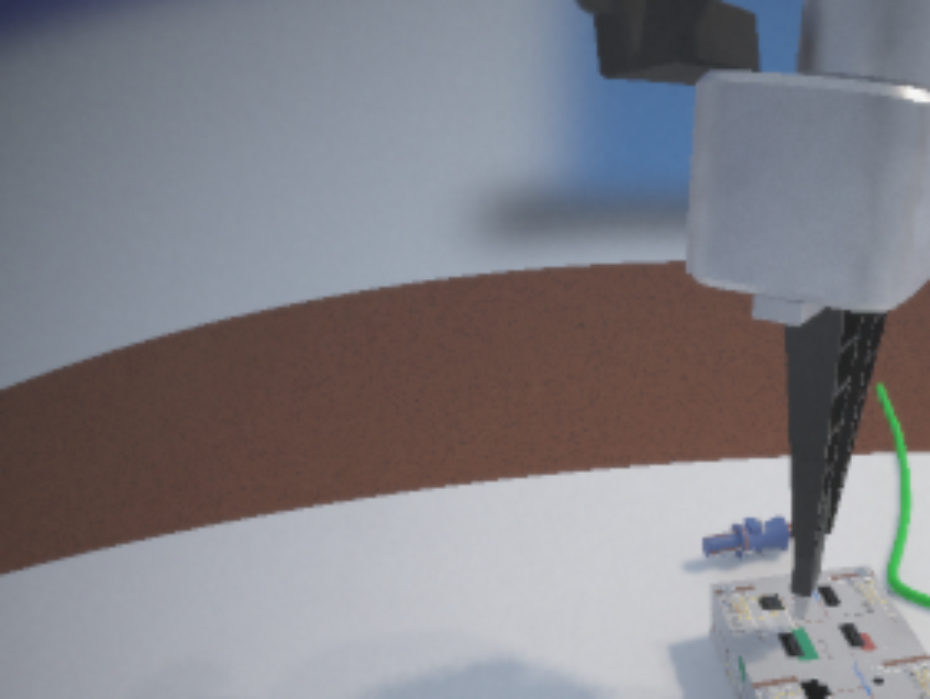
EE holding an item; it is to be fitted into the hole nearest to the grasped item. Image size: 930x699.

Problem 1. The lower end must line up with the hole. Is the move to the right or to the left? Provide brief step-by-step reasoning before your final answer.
Lower end at (801, 610), hole at (790, 644)
Gap along the axis ≈ 10.6 mm
Pushed straight in, it lands at (798, 631)
Its miss has a component of 6.4 px to the right
Scale that way ≈ 2.66 px/mm
Offset = 6.4 / 2.66 = 2.4 mm
Answer: Left

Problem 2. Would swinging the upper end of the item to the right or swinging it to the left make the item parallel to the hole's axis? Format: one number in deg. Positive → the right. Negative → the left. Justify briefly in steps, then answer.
Lower end at (801, 610)
20 mm back along its center line: (807, 566)
If it were straight, that would be at (807, 566)
The difference has a component of 0.0 px to the left
At about 2.82 px/mm, that's 0.0 / 2.82 = 0.0 mm
Its upper end leans asin(0.0 / 20) = 0° that way
Answer: 0

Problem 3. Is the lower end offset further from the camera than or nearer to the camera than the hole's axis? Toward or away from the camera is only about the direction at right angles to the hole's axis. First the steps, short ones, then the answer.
Lower end at (801, 610), hole at (790, 644)
Gap along the axis ≈ 10.6 mm
Pushed straight in, it lands at (798, 631)
Its miss has a component of 14.0 px further from the camera
Scale that way ≈ 1.72 px/mm
Offset = 14.0 / 1.72 = 8.1 mm
Answer: Further
